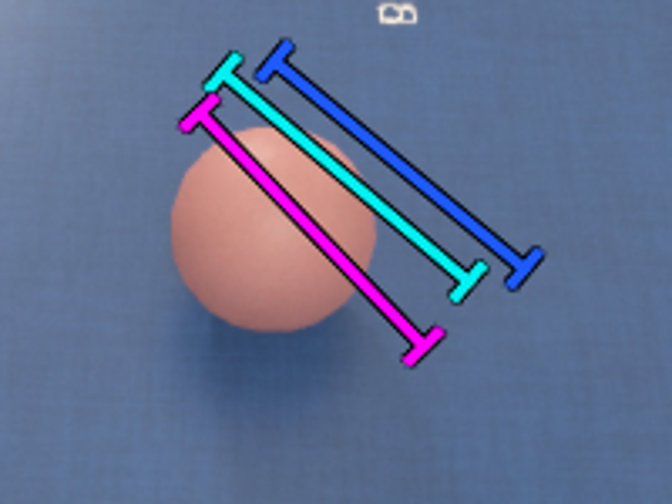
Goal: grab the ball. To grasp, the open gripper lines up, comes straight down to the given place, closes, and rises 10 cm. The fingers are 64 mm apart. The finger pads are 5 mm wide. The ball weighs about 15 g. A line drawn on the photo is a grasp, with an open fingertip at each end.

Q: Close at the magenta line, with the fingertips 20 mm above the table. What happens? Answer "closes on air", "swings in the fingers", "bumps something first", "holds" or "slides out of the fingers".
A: holds
